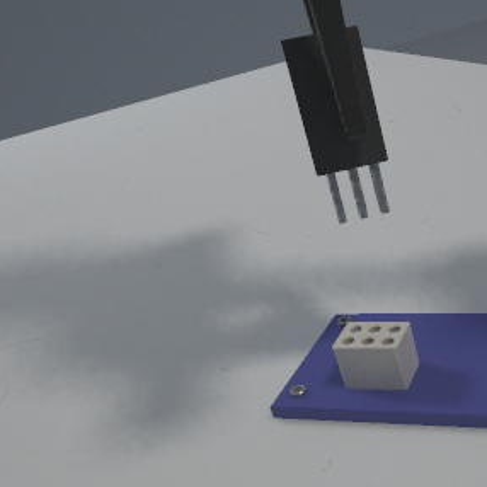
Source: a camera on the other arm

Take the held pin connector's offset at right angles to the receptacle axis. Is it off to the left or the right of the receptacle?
right
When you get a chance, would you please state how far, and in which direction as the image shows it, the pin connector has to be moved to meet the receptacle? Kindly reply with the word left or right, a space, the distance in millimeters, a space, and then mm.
left 5.4 mm
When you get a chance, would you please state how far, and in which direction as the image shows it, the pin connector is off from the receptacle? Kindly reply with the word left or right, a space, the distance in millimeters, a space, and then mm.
right 5.4 mm
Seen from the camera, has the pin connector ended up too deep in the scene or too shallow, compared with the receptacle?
Too deep
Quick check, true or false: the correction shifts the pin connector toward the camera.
True
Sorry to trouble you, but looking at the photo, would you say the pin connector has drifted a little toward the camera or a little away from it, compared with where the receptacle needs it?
away
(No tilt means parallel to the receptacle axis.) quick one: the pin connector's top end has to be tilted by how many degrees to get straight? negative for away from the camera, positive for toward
+16°
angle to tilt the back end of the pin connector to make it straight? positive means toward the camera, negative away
+16°
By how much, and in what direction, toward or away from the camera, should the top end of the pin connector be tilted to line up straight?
16° toward the camera
